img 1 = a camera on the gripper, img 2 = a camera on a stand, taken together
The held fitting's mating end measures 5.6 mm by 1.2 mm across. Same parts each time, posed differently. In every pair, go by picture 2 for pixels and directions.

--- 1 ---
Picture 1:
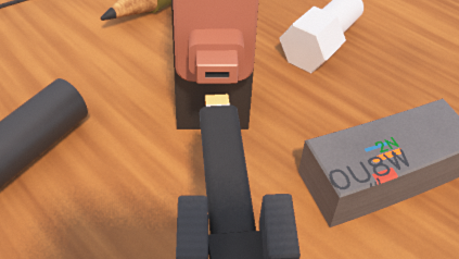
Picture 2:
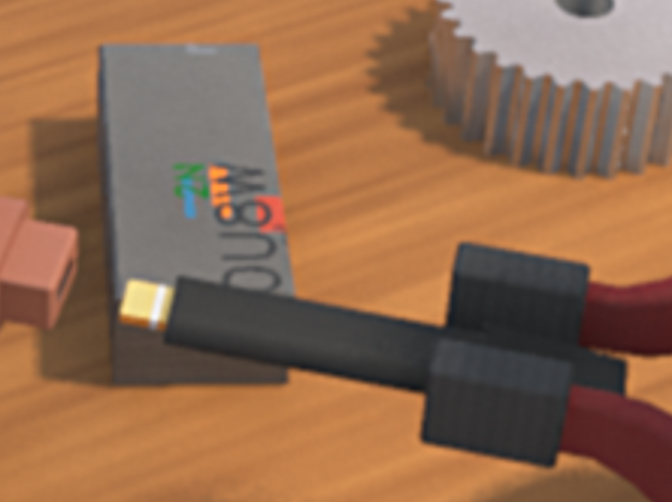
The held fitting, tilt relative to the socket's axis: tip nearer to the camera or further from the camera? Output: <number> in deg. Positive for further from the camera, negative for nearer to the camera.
-6
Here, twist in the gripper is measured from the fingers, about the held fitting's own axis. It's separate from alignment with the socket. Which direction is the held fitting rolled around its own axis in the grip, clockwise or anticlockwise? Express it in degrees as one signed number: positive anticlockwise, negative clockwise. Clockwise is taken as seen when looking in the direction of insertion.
0
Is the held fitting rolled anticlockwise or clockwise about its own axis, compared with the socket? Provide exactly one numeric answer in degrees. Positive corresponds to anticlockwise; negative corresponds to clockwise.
0
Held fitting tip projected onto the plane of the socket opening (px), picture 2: (64, 289)
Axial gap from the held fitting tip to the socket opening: 6.9 mm

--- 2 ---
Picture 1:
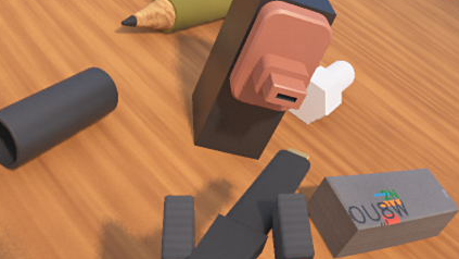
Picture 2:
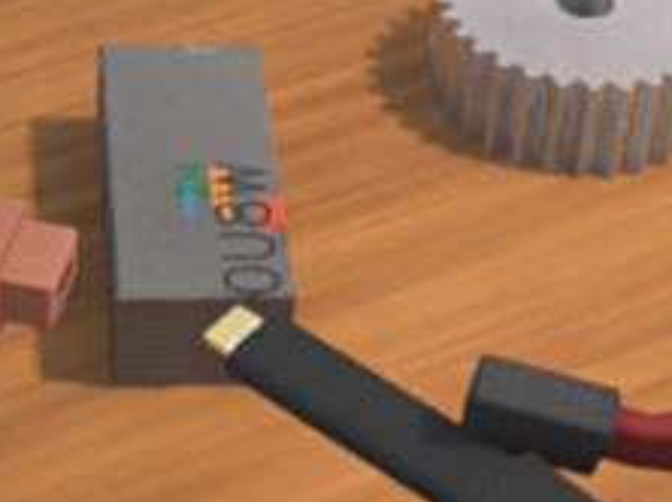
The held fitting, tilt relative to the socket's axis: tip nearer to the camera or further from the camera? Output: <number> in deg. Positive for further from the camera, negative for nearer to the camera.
28
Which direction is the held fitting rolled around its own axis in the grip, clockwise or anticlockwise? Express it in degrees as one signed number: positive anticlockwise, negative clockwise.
-14
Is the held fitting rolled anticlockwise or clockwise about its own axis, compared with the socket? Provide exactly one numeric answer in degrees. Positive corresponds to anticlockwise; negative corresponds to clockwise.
10
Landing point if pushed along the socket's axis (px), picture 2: (70, 295)
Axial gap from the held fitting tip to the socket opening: 17.3 mm

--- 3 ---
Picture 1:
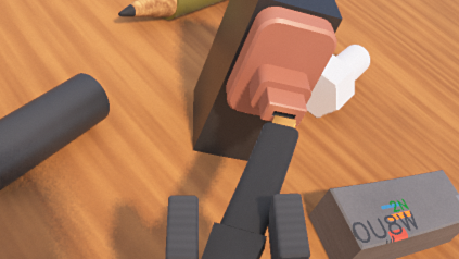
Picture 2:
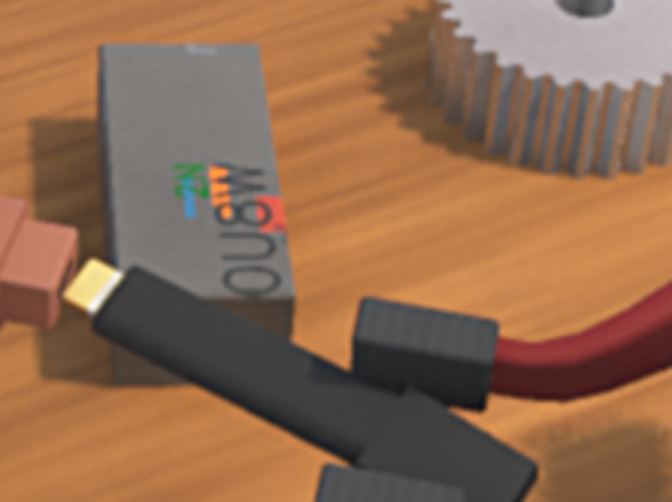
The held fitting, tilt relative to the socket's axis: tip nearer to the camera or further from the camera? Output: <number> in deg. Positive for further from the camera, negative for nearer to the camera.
16
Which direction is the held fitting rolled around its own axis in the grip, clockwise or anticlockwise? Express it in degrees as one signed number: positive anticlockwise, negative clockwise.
-1
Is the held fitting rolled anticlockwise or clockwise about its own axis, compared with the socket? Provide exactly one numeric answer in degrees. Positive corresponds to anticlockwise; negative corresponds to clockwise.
17
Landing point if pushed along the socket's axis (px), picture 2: (65, 277)
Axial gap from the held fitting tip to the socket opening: 1.4 mm
